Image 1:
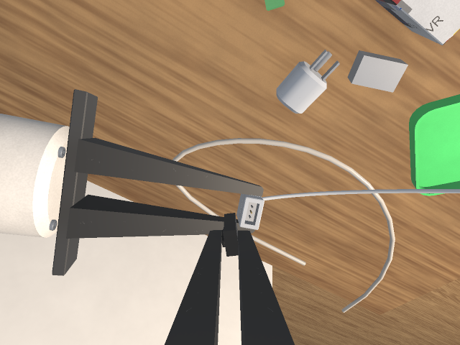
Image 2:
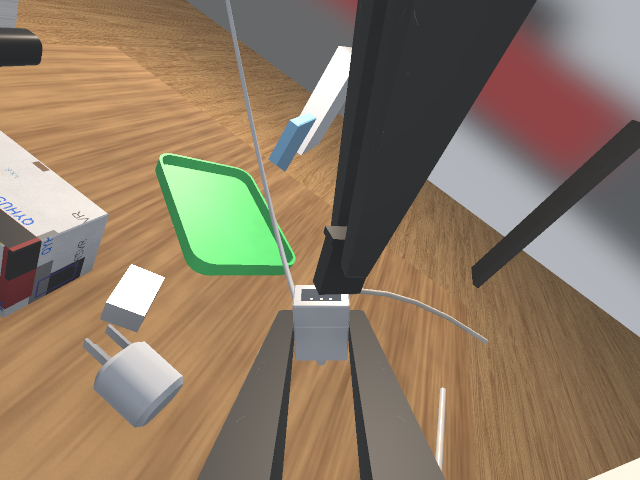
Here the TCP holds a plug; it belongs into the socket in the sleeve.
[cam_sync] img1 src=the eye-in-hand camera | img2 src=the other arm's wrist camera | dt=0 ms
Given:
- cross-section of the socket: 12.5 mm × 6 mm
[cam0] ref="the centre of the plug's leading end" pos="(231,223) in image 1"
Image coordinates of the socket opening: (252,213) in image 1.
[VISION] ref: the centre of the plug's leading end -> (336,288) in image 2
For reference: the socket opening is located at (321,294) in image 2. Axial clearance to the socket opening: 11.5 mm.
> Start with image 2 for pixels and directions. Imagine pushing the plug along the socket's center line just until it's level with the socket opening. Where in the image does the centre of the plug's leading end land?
(335,320)
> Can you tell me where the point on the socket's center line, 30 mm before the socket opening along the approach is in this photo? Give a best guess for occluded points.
(321,207)
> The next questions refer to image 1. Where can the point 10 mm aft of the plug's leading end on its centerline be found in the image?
(231,234)
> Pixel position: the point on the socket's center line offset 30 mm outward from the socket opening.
(260,231)
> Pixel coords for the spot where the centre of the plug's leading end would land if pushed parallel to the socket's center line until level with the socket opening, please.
(230,217)
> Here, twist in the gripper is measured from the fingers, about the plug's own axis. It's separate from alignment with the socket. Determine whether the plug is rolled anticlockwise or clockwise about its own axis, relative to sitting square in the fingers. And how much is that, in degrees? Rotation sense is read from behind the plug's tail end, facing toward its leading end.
7° anticlockwise
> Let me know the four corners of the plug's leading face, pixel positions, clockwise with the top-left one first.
(224,213), (235,212), (237,232), (227,234)
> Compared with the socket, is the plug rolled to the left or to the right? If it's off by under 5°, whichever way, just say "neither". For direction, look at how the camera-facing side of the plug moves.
left
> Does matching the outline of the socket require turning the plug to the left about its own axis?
no
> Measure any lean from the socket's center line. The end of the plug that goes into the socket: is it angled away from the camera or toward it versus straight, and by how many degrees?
Toward the camera, 12°
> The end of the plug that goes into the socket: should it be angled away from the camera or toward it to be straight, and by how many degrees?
Away from the camera, 12°
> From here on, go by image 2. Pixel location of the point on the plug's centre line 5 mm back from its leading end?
(341,273)
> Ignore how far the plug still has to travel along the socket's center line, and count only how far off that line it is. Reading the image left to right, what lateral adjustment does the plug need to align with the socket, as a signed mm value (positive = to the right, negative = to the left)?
-4 mm
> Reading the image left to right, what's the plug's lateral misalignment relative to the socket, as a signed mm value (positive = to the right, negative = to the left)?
+4 mm
